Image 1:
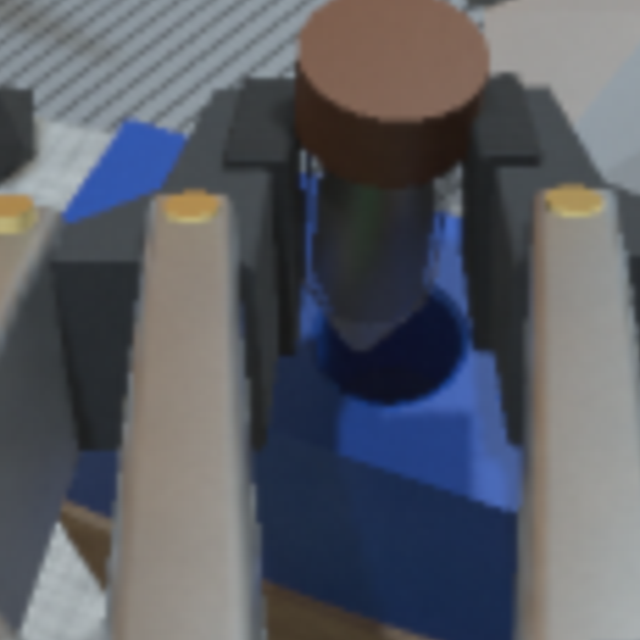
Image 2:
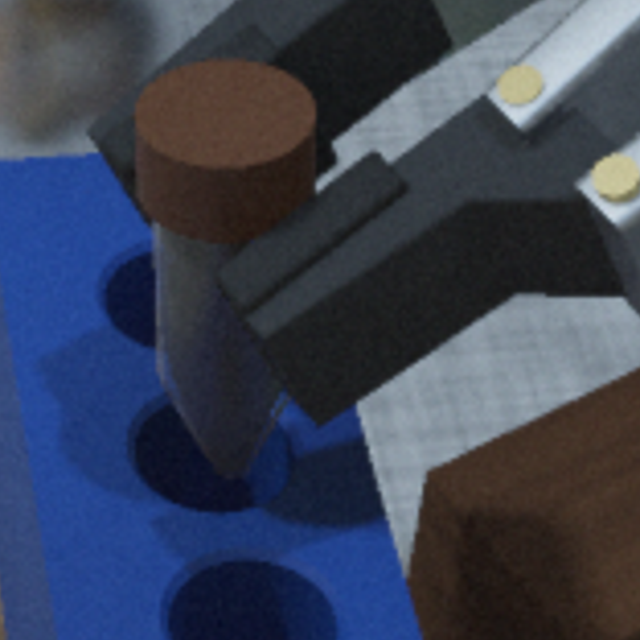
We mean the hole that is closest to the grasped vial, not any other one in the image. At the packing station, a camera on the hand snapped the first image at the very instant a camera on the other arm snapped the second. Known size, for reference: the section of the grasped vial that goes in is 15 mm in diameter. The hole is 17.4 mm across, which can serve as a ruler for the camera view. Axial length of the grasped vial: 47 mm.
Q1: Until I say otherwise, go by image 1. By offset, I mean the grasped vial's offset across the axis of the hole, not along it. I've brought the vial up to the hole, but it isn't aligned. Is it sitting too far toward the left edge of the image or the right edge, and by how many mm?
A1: The left edge, 3.5 mm
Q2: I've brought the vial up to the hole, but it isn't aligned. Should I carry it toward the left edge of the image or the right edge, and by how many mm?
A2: The right edge, 3.5 mm
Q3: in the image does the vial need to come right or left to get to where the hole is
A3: right
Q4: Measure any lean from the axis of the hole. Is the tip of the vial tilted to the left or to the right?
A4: The tip is tilted to the left.
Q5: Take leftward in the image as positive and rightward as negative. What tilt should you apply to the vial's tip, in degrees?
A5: -5.1°
